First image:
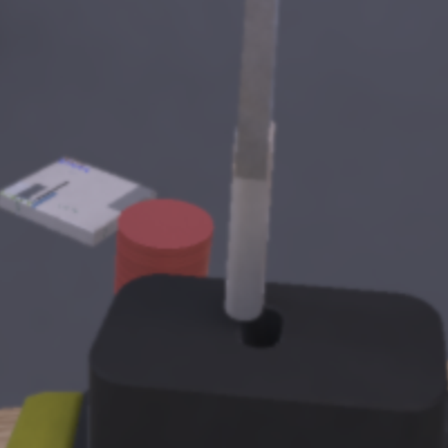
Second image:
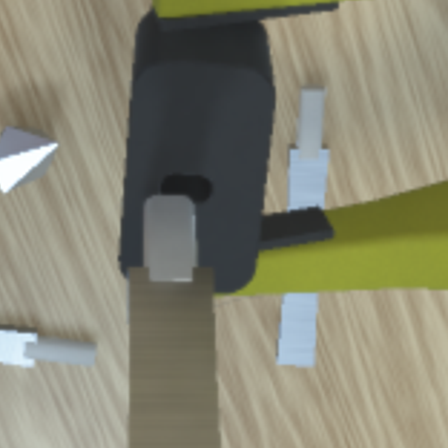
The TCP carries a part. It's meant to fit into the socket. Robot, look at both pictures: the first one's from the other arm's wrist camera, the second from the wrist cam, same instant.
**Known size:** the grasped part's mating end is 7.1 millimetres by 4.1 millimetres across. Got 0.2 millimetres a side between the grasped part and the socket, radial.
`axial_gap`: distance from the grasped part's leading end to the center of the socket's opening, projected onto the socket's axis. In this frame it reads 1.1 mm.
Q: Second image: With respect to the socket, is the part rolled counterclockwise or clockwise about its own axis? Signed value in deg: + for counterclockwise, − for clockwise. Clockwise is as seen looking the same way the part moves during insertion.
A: 3
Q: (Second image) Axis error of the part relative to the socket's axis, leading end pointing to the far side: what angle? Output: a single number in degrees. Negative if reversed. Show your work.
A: If it were straight, the part would be seen about 33° from end-on
It's seen about 31° from end-on
Its tail end leans 33 - 31 = 2° to the near side, so its leading end points to the far side
Final answer: 2
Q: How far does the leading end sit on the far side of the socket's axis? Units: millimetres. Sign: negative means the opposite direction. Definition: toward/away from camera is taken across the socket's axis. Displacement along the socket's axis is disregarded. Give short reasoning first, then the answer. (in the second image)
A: The second image: leading end at (169, 206), socket at (186, 189)
The first image: leading end at (244, 301), socket at (261, 325)
Let g be the gap along the axis, d the offset away from the second image's camera, and s the offset to the right in the second image
s ≈ -2.4 mm
In the second image it looks 2.3 mm out along the axis: 0.53 g + 0.85 d + 0.01 s = 2.3
In the first image it looks 2.3 mm out along the axis: 0.84 g + 0.02 d - 0.54 s = 2.3
Solving: g = 1.1 mm, d = 2.0 mm
Final answer: 2.0
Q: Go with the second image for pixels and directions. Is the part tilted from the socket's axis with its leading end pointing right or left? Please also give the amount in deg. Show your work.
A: Leading end at (169, 206)
30 mm back along its center line: (171, 339)
If it were straight, that would be at (166, 347)
The difference has a component of 5.8 px right
At about 8.44 px/mm, that's 5.8 / 8.44 = 0.7 mm
Its tail end leans asin(0.7 / 30) = 1° that way, so its leading end points left
Final answer: left, 1 degree
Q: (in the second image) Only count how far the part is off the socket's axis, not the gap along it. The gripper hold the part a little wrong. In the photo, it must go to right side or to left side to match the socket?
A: Right side
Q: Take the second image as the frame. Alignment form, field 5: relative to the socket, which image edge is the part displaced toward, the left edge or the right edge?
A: Left edge
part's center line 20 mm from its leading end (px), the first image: (254, 133)
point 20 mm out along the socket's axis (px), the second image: (186, 275)
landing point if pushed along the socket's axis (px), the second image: (169, 202)
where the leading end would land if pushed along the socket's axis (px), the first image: (244, 311)
